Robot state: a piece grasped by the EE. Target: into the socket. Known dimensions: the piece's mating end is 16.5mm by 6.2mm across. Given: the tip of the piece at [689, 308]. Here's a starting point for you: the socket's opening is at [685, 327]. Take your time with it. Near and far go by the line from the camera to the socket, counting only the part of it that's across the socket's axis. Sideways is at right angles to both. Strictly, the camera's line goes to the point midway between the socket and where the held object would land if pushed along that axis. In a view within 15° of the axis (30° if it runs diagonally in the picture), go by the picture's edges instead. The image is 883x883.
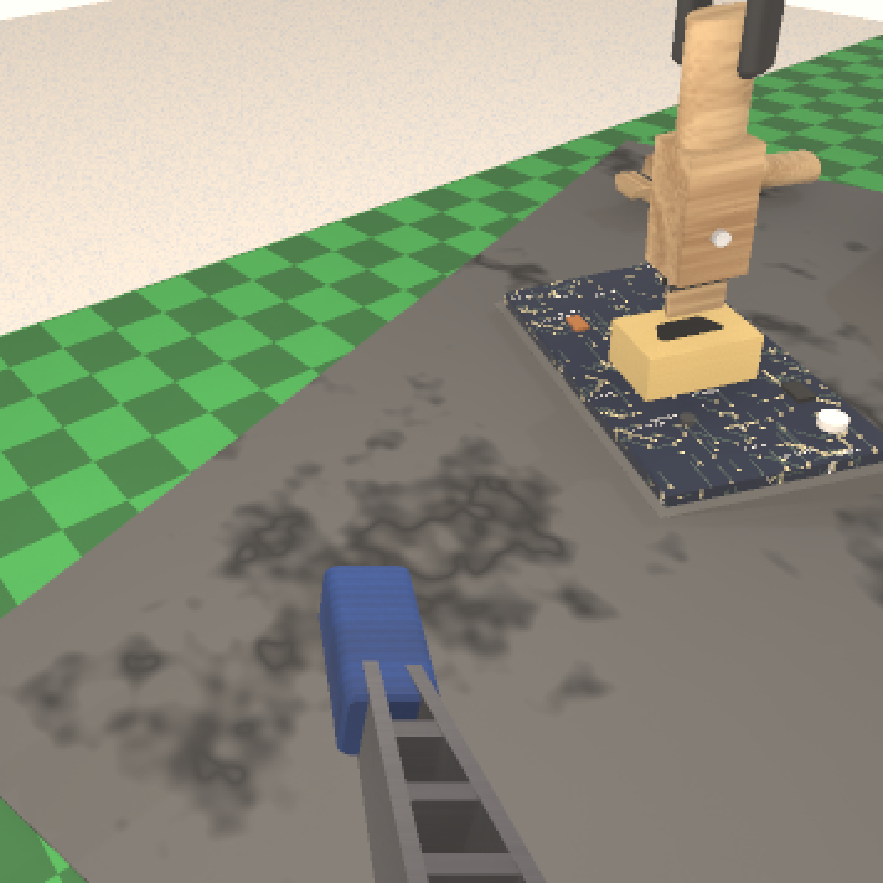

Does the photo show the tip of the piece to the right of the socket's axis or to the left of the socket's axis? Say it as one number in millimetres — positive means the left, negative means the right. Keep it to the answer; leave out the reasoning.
-0.3

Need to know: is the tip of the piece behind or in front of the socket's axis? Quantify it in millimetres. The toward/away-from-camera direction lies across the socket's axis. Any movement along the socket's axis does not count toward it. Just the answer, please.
behind, 5.1 mm

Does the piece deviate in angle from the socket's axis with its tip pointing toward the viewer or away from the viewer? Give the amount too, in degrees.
toward, 1.1 degrees

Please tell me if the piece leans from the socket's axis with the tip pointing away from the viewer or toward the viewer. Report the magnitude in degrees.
toward, 1.1 degrees

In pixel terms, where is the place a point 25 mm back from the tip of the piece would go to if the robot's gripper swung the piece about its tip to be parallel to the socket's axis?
[700, 229]

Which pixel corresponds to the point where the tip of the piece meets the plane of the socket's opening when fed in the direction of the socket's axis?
[688, 318]
